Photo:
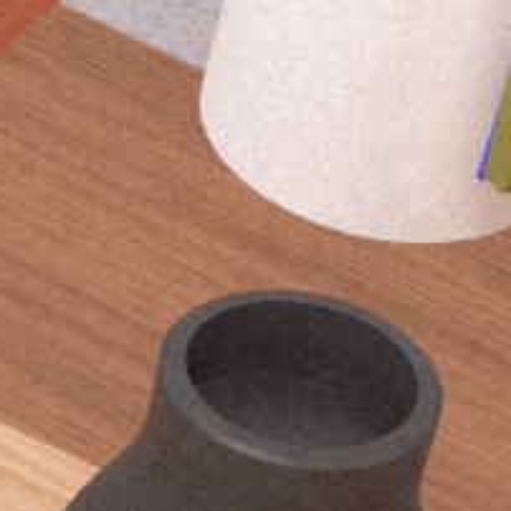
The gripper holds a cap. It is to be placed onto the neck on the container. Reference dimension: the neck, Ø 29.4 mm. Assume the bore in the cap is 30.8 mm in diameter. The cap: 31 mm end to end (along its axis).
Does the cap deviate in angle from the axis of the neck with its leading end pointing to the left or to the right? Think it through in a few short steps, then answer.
Leading end at x=376, y=129
10 mm back along its center line: x=404, y=43
If it were straight, that would be at x=399, y=39
The difference has a component of 5.4 px to the right
At about 10.93 px/mm, that's 5.4 / 10.93 = 0.5 mm
Its back end leans asin(0.5 / 10) = 3° that way, so its leading end points to the left
Answer: left

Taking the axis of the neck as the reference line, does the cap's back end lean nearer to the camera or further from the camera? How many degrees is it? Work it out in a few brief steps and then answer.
If it were straight, the cap would be seen about 58° from end-on
It's seen about 55° from end-on
Its back end leans 58 - 55 = 3° nearer to the camera, so its leading end points further from the camera
Answer: nearer, 3°

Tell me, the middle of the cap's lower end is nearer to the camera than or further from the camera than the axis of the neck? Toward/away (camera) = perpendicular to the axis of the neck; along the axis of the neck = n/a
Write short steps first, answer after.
Leading end at x=376, y=129, neck at x=301, y=372
Gap along the axis ≈ 29.5 mm
Pushed straight on, it lands at x=315, y=367
Its miss has a component of 7.4 px further from the camera
Scale that way ≈ 5.9 px/mm
Offset = 7.4 / 5.9 = 1.3 mm
Answer: further

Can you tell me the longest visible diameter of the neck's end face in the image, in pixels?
276 px

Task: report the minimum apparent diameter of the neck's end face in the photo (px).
166 px

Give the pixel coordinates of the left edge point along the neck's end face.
x=167, y=342

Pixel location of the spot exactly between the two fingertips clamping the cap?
x=417, y=51

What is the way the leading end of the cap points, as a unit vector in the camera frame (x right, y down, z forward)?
[-0.07, 0.67, 0.74]

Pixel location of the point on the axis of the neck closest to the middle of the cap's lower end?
x=361, y=133
